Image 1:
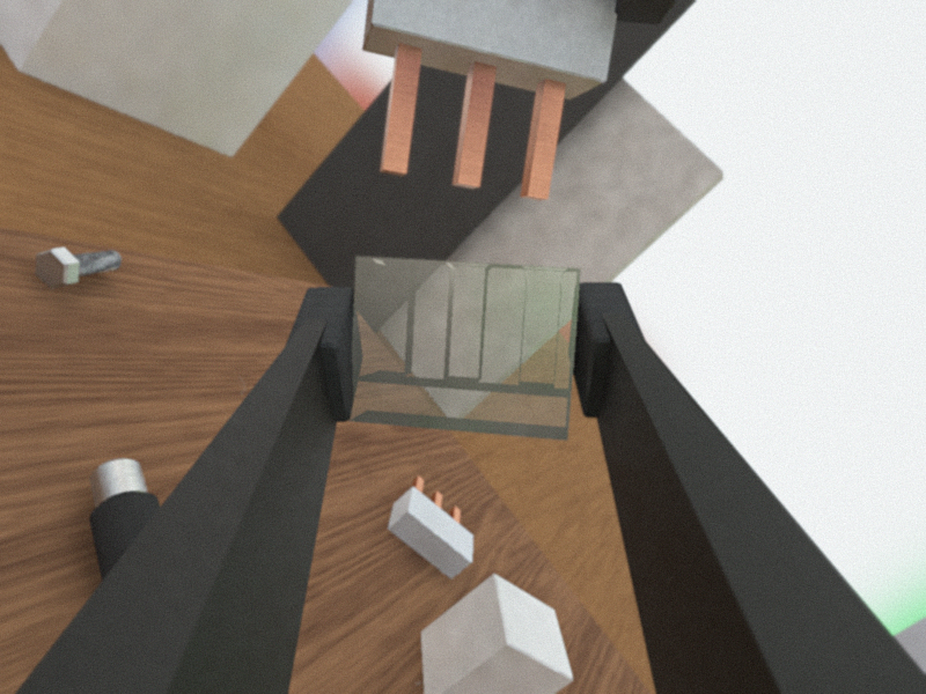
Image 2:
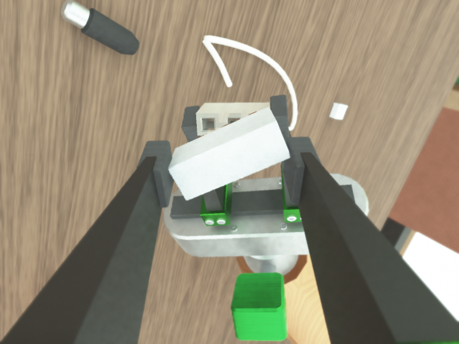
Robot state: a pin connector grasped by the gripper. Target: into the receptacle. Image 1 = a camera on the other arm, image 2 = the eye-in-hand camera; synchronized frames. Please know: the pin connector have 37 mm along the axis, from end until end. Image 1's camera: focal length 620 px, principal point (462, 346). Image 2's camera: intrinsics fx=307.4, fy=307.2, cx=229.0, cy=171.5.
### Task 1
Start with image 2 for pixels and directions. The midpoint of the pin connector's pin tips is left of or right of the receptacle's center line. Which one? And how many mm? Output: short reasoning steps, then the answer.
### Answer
Leading end at (227, 128), receptacle at (233, 124)
Gap along the axis ≈ 12.7 mm
Pushed straight in, it lands at (230, 121)
Its miss has a component of 3.7 px left
Scale that way ≈ 2.16 px/mm
Offset = 3.7 / 2.16 = 1.7 mm
So: 1.7 mm left

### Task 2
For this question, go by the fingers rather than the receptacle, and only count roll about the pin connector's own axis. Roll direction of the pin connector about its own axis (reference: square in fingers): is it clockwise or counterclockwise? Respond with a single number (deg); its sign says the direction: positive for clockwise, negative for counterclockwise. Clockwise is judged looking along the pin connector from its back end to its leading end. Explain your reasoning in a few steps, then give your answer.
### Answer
Across its leading end, its midline runs from (198, 141) to (258, 114)
Square in the fingers, that would run from (195, 129) to (260, 127)
So it's rolled about 23° counterclockwise
So: -23

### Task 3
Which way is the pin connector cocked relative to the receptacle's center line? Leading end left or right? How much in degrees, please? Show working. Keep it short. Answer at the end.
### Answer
Leading end at (227, 128)
30 mm back along its center line: (228, 154)
If it were straight, that would be at (220, 151)
The difference has a component of 7.9 px right
At about 2.99 px/mm, that's 7.9 / 2.99 = 2.6 mm
Its back end leans asin(2.6 / 30) = 5° that way, so its leading end points left
So: 5 deg left

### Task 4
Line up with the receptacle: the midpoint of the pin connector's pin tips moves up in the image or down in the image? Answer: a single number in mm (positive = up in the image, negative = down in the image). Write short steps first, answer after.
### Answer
Leading end at (227, 128), receptacle at (233, 124)
Gap along the axis ≈ 12.7 mm
Pushed straight in, it lands at (230, 121)
Its miss has a component of 3.2 px up in the image
Scale that way ≈ 2.13 px/mm
Offset = 3.2 / 2.13 = 1.5 mm
So: -1.5

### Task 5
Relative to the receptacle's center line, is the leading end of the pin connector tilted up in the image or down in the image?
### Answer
Up

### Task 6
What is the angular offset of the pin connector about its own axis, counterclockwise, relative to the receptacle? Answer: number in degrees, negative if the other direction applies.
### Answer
+23

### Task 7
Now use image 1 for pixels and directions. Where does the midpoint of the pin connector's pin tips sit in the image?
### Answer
(465, 185)

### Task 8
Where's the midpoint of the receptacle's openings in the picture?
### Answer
(470, 264)

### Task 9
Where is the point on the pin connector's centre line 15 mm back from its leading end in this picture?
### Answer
(479, 90)

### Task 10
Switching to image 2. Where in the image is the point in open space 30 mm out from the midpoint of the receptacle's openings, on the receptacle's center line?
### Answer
(228, 144)

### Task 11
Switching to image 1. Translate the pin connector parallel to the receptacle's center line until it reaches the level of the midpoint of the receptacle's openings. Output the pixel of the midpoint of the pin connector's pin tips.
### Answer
(461, 264)

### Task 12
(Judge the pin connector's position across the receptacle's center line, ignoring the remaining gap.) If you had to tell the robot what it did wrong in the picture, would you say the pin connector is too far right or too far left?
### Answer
I'd say it's too far left.

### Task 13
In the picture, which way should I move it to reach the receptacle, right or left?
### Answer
right
